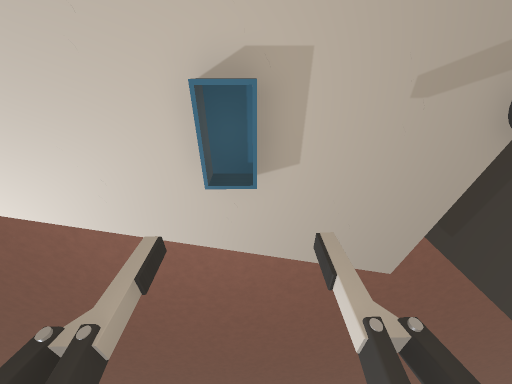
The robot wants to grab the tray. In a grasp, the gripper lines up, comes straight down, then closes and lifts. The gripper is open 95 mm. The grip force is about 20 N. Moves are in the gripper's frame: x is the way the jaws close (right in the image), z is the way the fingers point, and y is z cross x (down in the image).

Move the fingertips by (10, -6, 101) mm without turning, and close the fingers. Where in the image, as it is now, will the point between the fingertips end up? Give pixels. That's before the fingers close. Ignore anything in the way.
(253, 167)

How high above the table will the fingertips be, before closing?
21 mm

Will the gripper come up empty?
Yes.

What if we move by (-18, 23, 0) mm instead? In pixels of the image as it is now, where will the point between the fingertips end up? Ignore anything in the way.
(215, 266)

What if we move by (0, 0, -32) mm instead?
(236, 289)

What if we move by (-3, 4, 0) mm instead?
(234, 246)

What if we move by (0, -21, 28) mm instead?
(240, 190)

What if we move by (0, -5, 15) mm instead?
(240, 220)

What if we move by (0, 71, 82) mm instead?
(246, 234)

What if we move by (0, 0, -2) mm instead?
(239, 244)

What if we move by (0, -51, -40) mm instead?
(224, 219)
